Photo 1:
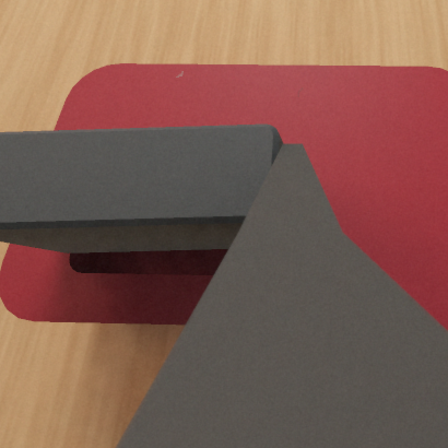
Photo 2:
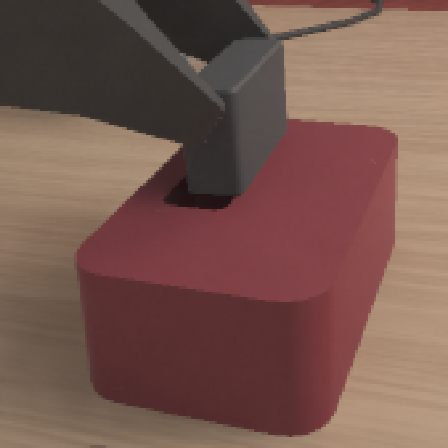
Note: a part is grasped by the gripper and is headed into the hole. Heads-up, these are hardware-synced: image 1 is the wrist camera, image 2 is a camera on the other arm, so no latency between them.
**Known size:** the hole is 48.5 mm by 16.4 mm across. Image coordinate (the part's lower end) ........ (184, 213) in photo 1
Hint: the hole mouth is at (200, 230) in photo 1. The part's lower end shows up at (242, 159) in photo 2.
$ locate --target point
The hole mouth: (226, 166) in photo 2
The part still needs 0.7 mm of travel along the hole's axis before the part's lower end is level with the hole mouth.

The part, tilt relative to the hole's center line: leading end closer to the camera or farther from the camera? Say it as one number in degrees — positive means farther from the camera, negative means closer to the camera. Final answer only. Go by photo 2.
-1

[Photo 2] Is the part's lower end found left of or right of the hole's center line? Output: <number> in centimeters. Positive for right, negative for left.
0.4

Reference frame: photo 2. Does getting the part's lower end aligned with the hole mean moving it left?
yes

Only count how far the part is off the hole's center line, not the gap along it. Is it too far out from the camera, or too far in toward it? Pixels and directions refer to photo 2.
Too far out from the camera, 2 mm.

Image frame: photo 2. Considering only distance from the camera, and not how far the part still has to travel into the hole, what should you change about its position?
Move it closer to the camera

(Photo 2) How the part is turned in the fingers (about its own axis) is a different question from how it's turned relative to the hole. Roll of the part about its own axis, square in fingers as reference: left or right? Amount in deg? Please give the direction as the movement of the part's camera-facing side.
0 degrees

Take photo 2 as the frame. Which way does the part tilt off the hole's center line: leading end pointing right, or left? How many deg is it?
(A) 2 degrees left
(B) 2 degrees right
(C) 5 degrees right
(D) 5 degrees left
B

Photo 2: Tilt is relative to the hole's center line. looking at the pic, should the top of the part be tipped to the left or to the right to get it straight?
right

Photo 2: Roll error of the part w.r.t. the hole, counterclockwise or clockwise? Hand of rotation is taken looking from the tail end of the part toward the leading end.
counterclockwise

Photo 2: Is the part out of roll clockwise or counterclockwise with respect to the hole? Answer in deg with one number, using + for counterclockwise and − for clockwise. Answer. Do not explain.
2
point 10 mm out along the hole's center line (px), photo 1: (180, 218)
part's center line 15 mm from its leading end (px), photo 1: (147, 194)
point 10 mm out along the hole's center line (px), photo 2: (224, 130)
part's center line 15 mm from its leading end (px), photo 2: (237, 104)
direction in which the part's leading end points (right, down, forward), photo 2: [0.08, 0.93, 0.35]
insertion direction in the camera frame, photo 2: [0.05, 0.93, 0.38]
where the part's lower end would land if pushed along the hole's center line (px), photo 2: (242, 162)
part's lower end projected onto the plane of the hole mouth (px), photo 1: (185, 214)
